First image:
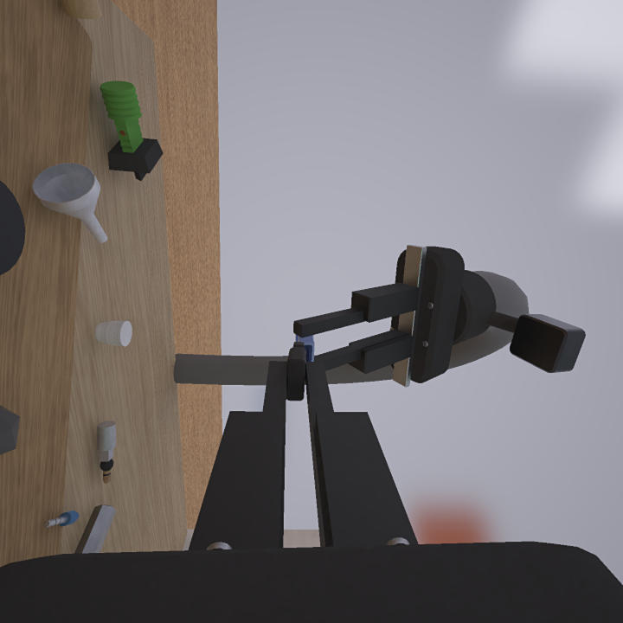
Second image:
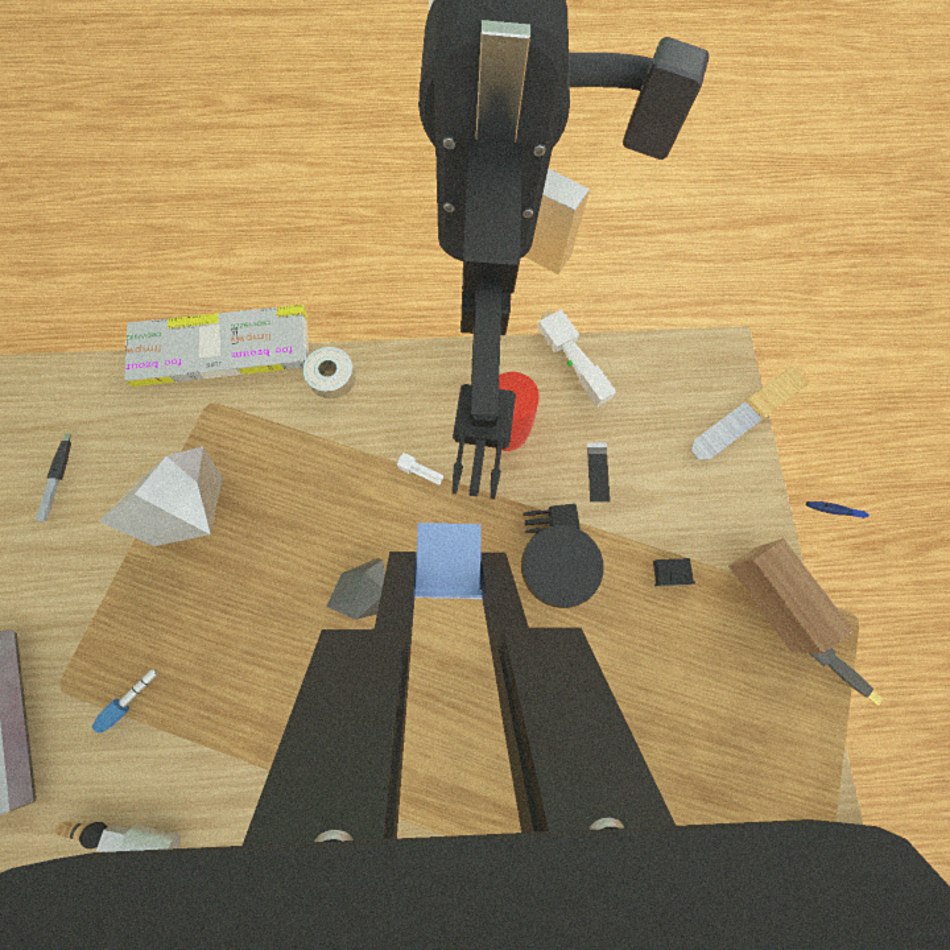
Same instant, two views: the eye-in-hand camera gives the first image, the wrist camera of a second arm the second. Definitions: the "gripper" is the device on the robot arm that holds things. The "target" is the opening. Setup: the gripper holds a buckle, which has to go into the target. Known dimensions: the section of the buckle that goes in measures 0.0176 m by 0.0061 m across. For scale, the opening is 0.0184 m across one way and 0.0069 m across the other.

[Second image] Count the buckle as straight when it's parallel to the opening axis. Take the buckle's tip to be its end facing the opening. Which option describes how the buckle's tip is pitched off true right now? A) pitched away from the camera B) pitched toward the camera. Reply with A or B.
B
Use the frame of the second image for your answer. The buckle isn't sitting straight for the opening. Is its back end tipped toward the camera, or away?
Away
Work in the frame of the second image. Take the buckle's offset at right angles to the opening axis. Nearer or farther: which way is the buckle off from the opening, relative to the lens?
Farther
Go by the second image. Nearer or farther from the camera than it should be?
farther
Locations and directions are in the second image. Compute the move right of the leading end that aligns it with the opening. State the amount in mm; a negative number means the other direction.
-8.1
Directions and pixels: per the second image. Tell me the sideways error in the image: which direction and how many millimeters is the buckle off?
Right, 8.1 mm
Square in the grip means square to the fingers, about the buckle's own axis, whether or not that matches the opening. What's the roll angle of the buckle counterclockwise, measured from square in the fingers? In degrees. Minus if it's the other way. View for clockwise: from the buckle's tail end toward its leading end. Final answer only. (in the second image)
-0.1
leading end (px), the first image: [298, 354]
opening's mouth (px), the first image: [306, 358]
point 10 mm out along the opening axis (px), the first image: [307, 365]
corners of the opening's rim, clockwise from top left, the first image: [301, 344], [312, 345], [311, 371], [300, 370]
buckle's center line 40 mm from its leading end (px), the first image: [295, 379]
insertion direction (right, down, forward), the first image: [-0.10, -0.30, 0.95]
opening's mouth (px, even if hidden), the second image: [449, 525]
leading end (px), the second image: [473, 494]
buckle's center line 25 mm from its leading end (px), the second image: [482, 431]
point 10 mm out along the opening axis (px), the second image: [450, 497]
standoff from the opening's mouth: 12.8 mm
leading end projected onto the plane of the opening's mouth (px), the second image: [472, 529]
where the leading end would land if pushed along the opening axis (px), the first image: [297, 346]
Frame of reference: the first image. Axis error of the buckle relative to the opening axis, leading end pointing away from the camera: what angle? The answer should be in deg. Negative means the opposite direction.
7.6
